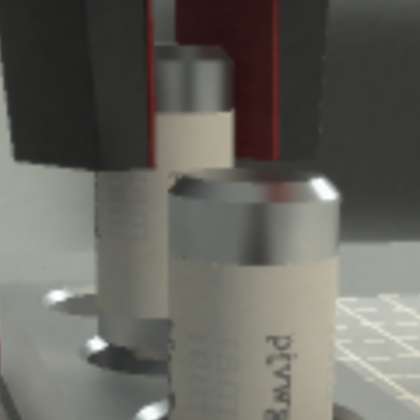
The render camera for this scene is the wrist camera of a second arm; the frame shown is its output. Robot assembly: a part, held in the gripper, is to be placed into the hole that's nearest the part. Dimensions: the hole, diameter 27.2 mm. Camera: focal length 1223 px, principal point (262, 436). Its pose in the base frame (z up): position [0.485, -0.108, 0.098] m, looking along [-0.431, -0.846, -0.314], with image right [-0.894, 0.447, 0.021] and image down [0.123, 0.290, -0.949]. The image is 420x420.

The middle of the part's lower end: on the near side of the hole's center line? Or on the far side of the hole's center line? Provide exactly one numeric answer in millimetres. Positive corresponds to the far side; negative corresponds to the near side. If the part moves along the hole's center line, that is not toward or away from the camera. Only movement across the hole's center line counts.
+2.1

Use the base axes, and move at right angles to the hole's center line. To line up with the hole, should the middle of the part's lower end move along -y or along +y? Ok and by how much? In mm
+y, 2.6 mm

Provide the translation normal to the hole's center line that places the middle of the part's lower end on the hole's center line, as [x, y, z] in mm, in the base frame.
[-0.8, 2.6, 0.0]

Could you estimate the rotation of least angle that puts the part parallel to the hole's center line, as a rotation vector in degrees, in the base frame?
[0, 0, 0]

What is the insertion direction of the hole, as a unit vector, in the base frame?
[0.00, 0.00, -1.00]
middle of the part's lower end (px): (164, 346)
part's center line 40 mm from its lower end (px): (163, 79)
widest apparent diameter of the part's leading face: 105 px
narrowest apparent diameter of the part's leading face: 26 px
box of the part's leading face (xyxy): [111, 334, 216, 359]
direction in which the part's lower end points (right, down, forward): [-0.02, 0.95, 0.31]
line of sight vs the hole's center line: 76°

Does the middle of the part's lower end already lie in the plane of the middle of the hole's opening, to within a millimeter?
yes
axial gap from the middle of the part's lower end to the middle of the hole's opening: 0.2 mm
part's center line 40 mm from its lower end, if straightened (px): (163, 79)
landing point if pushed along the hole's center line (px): (164, 347)
